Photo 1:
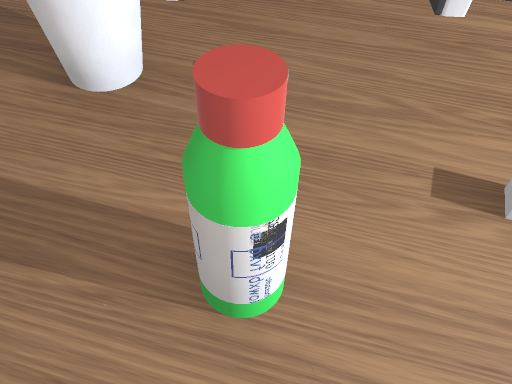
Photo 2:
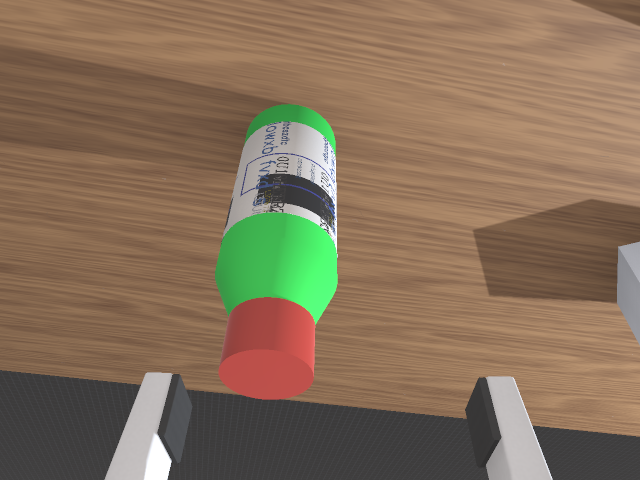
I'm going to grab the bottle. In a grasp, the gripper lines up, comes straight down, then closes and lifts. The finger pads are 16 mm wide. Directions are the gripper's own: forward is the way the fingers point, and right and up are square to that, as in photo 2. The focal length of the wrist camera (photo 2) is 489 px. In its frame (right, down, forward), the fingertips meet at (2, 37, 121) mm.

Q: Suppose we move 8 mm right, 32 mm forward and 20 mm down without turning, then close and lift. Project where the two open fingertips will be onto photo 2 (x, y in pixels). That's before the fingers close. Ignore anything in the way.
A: (245, 330) and (463, 333)

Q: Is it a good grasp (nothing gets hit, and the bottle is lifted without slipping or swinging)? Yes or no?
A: No

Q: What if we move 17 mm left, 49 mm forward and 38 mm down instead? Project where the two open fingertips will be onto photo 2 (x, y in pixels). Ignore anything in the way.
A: (188, 321) and (376, 323)

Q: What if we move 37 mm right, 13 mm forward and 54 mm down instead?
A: (333, 436) and (540, 439)

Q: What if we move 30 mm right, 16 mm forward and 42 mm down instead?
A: (311, 411) and (525, 413)

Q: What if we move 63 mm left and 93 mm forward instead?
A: (75, 167) and (256, 168)

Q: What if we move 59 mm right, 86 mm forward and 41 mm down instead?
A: (383, 256) and (547, 258)

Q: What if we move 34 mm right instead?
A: (324, 391) and (610, 394)

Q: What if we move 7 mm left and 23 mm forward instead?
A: (181, 313) and (430, 315)

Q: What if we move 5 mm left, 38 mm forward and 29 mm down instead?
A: (212, 331) and (417, 334)
